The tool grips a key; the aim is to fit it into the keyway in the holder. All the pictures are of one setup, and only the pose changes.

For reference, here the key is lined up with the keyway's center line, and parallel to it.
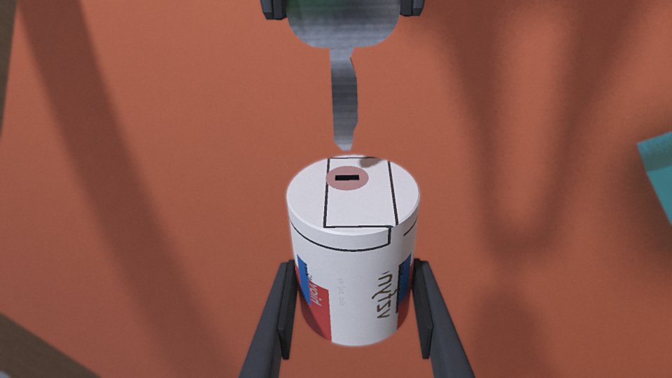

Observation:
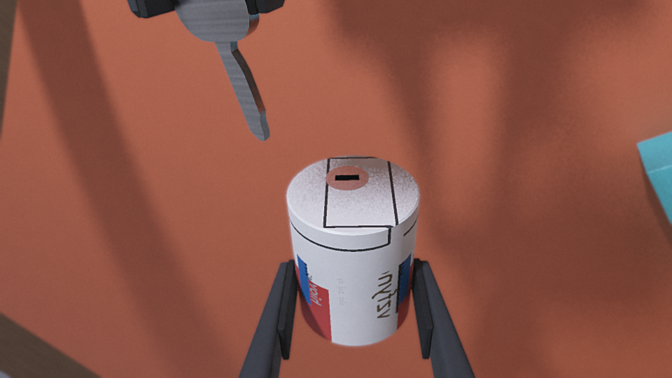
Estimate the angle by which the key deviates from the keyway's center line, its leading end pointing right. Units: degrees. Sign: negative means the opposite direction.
11.6
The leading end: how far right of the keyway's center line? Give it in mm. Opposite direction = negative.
-23.0
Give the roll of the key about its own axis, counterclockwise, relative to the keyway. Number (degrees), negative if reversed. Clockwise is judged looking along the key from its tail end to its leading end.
-33.4
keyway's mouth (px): (347, 177)
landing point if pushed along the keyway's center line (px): (270, 173)

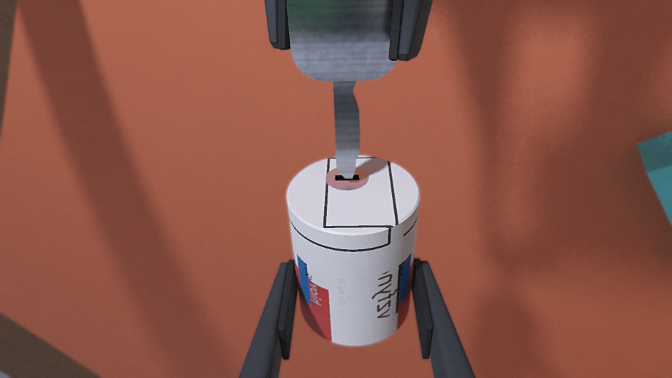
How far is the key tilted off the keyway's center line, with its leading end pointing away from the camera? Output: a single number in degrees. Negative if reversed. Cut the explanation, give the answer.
-1.1
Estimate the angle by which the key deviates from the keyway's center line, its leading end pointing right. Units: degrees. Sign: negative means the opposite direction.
-0.1
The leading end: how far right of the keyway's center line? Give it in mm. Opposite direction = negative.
0.5
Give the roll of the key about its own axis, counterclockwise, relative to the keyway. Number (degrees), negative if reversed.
0.1
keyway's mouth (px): (347, 177)
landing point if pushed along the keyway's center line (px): (348, 183)

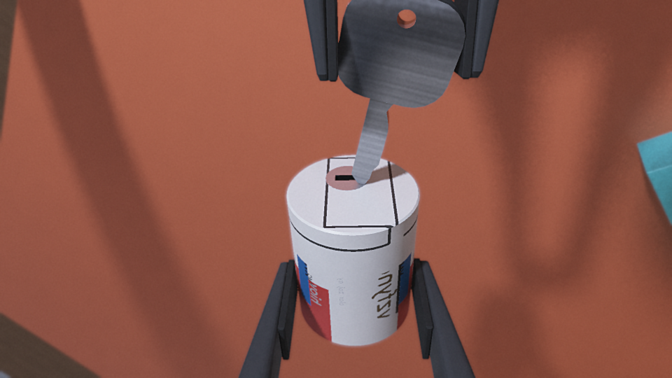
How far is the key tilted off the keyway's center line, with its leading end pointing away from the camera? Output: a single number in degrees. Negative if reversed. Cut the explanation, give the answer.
10.2
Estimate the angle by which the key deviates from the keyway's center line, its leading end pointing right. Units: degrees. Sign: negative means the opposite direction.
-10.8
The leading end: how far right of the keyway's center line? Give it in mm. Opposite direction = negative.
4.3
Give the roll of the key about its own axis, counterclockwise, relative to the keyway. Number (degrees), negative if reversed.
-9.8
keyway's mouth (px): (347, 177)
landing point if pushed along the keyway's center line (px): (361, 182)

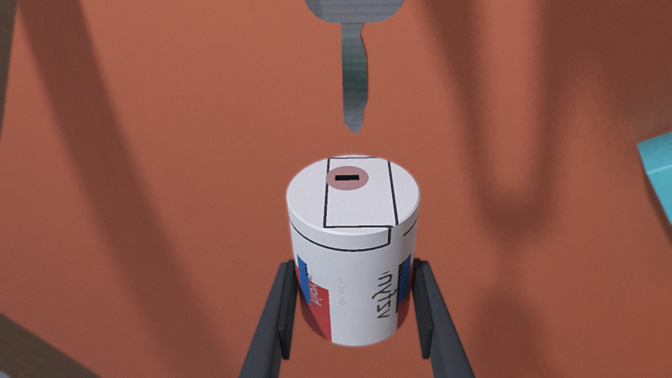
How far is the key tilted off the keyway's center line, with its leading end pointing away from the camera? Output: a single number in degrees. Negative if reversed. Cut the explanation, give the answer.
-10.3
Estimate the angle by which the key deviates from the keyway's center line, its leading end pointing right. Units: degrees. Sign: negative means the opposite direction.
0.1
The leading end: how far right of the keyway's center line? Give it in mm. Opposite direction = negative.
2.9
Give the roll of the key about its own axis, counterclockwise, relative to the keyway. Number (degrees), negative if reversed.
-12.0
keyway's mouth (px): (347, 177)
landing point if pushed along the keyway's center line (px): (356, 170)

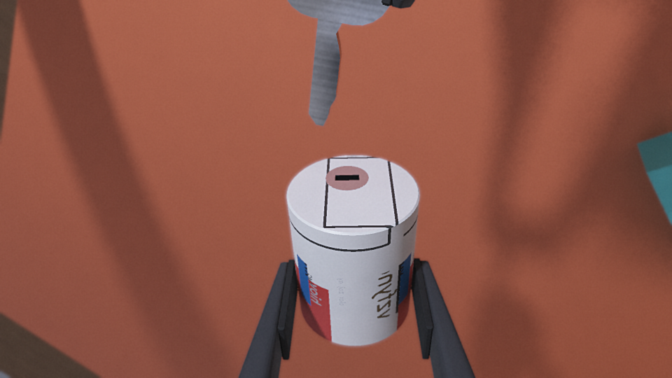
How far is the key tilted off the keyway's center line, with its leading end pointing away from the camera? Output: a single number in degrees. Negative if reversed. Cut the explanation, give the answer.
3.9
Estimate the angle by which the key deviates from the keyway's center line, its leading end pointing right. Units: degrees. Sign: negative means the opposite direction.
-9.0
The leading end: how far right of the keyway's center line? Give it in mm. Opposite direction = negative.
-7.0
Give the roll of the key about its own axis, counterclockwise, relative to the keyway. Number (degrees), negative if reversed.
-9.1
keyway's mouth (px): (347, 177)
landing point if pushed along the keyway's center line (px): (323, 172)

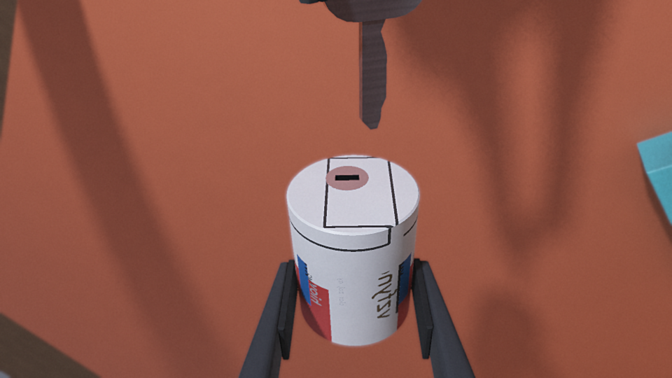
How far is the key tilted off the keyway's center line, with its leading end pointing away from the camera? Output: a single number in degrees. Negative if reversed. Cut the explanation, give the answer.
-0.2
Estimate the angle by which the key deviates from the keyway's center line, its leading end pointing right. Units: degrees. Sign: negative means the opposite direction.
-0.1
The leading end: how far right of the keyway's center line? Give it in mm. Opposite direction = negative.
7.3
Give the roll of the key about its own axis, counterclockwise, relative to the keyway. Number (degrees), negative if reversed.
18.1
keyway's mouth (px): (347, 177)
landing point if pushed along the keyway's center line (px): (371, 174)
